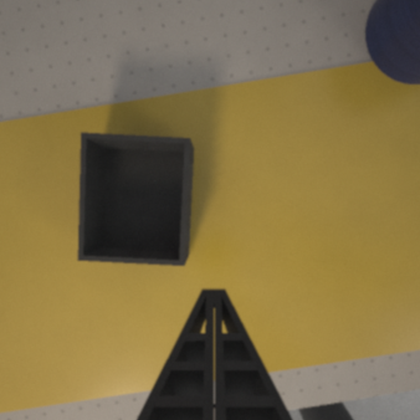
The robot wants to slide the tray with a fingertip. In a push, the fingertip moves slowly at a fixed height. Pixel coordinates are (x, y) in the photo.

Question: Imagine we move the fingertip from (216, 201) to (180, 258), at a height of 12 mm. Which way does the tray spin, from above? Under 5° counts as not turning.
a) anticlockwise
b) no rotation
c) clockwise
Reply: c
